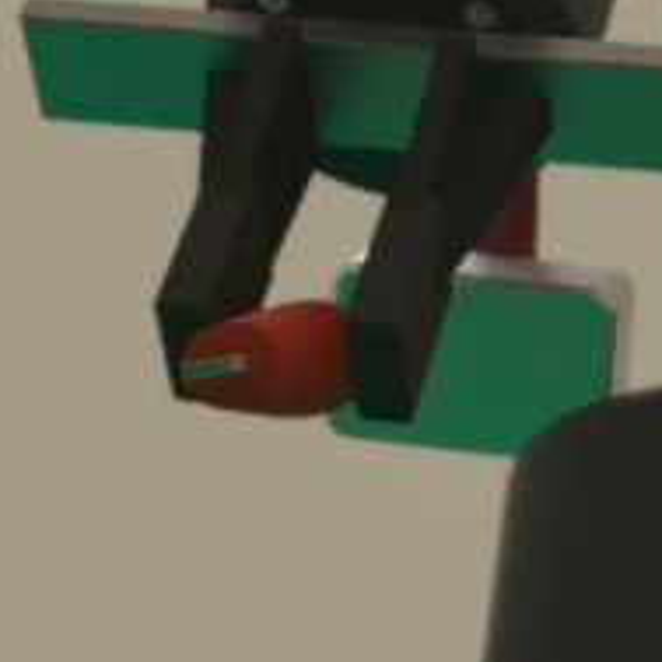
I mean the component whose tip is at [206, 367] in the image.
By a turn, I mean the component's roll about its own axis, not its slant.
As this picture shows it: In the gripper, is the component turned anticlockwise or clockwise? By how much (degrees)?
15 degrees anticlockwise
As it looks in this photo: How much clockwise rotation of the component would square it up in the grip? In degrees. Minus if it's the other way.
15
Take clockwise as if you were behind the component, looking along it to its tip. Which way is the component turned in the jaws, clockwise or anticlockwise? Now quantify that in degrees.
15 degrees clockwise
